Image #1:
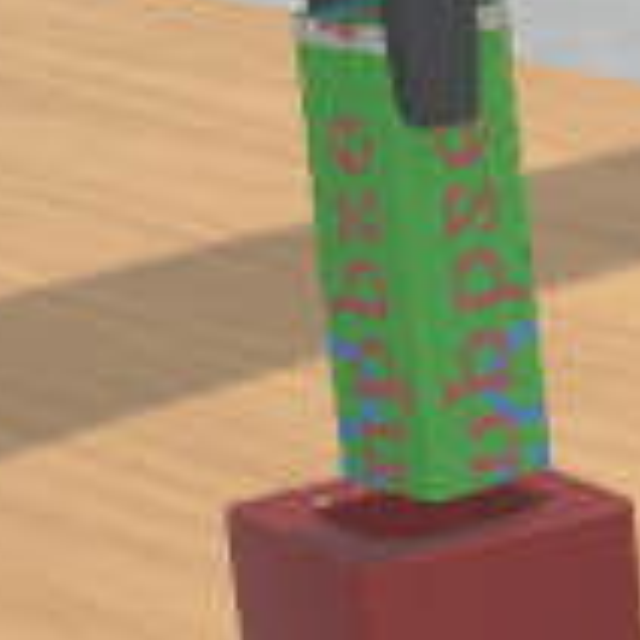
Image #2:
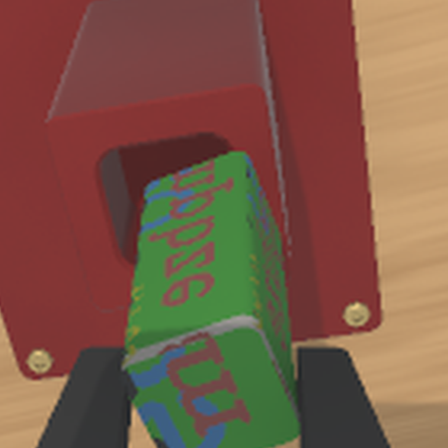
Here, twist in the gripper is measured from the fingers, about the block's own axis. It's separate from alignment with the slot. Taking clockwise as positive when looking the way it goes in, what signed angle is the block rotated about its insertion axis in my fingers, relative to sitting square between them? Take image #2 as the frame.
-22°

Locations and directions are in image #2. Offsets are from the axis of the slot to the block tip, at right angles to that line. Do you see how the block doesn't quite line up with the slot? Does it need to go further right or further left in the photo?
It needs to go further left.

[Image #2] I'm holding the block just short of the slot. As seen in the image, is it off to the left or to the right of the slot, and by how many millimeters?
To the right, 5.8 mm

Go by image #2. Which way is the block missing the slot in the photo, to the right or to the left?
It's missing it to the right.

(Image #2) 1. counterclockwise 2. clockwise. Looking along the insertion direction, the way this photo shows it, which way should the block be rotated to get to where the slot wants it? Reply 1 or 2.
2

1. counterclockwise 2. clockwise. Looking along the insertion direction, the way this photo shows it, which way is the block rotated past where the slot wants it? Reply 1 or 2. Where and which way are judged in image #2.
1

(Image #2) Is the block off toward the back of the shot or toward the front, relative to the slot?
Toward the front

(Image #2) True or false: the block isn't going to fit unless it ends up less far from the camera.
False
